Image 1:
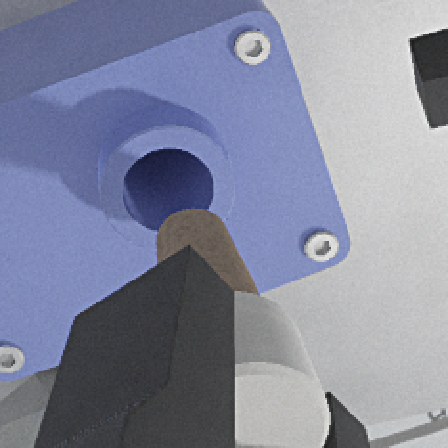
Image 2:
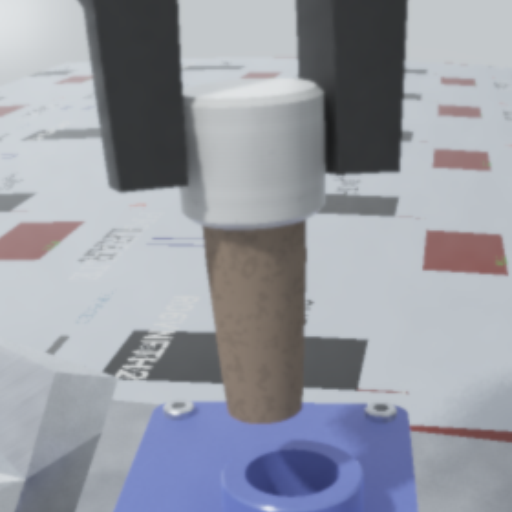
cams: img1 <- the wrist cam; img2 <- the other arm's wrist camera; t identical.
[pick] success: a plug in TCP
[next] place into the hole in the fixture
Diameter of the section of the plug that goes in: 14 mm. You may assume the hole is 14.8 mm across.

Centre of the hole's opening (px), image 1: [168, 190]
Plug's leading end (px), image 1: [192, 241]
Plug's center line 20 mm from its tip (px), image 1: [212, 311]
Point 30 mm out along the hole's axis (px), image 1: [187, 282]
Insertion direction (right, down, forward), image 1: [-0.14, -0.30, 0.94]
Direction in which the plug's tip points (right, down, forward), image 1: [-0.16, -0.33, 0.93]
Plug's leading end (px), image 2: [265, 406]
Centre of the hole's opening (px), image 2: [292, 472]
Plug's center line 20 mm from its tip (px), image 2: [257, 279]
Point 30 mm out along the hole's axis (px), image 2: [290, 288]
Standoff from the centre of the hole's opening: 11.9 mm
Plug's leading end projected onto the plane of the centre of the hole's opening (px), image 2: [267, 476]
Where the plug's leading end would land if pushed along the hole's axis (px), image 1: [184, 207]
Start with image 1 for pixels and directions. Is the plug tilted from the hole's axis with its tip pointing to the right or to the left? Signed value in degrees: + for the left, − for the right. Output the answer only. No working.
1
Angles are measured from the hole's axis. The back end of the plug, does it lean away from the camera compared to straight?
Yes
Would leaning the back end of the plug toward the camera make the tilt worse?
No
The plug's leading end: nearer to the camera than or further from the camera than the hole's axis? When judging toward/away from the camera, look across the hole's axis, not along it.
Further
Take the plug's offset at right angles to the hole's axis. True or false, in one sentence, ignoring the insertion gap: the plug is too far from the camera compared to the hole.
True, it is too far from the camera.
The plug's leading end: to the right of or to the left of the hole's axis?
Right
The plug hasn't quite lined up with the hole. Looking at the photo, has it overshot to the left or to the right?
It has overshot to the right.
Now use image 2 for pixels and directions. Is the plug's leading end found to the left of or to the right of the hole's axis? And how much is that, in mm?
3.9 mm left
